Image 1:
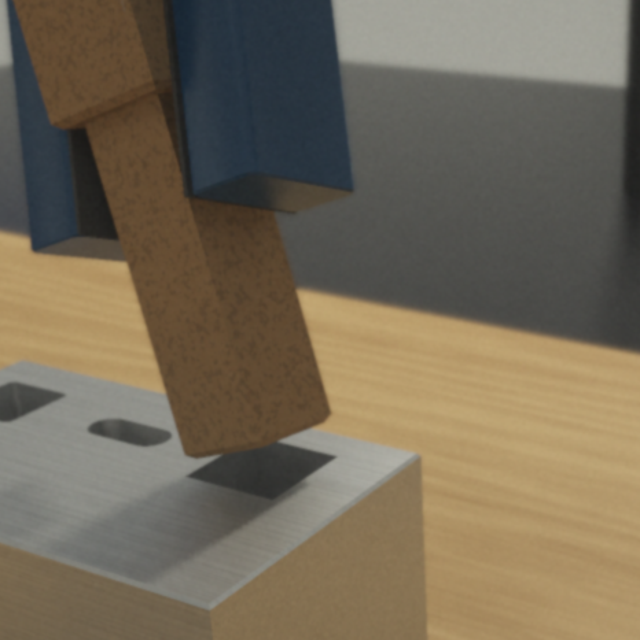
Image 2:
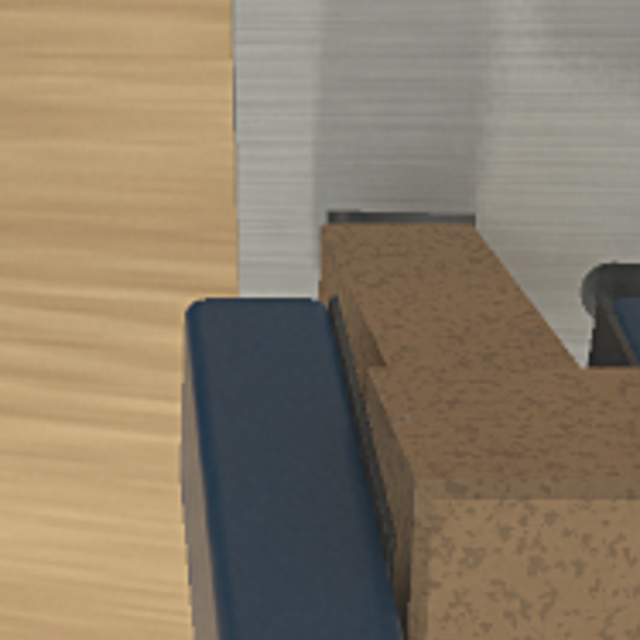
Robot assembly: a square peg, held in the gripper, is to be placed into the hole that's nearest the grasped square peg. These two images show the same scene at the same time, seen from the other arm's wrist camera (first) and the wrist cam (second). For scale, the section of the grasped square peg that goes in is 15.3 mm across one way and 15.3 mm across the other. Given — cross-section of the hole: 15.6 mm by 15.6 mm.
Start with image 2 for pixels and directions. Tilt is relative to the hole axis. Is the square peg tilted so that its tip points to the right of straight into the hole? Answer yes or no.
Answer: no
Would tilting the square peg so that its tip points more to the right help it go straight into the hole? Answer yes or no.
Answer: yes
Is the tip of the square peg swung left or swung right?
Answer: It's swung left.
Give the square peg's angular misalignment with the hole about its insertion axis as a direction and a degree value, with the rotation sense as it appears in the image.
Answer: clockwise 3 deg
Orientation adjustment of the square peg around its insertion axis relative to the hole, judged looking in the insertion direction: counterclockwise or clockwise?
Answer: counterclockwise
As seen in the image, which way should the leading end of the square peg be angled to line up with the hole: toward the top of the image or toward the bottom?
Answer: bottom
